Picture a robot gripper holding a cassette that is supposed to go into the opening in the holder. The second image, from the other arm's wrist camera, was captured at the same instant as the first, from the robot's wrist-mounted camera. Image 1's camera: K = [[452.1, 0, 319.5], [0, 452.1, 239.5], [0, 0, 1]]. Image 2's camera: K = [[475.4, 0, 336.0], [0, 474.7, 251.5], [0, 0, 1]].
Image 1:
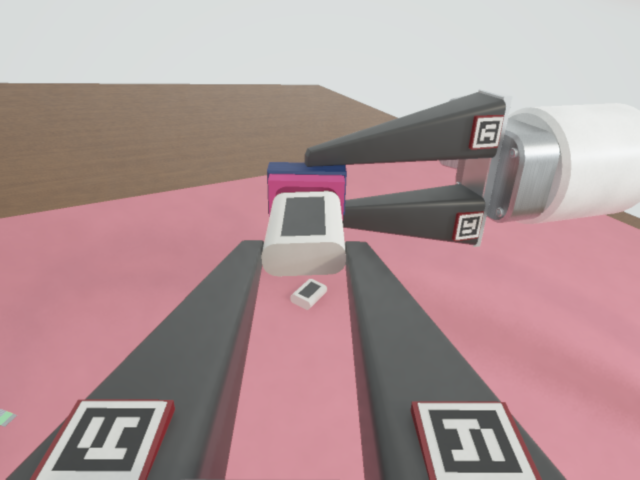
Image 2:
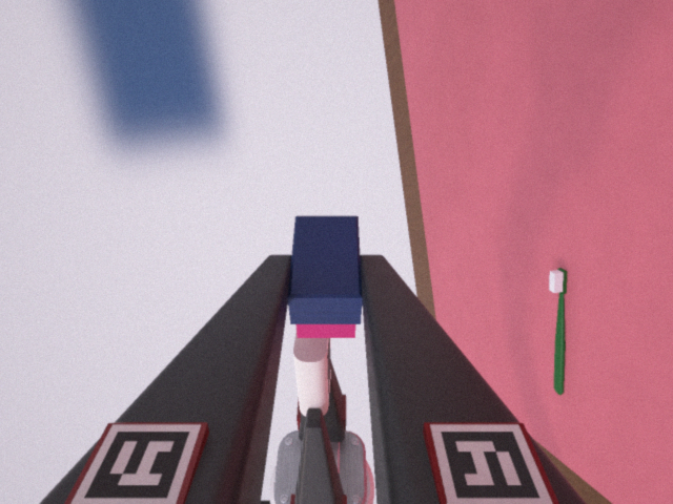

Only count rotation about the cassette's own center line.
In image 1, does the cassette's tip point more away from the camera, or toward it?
away

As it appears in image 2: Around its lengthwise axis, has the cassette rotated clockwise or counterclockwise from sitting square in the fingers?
clockwise
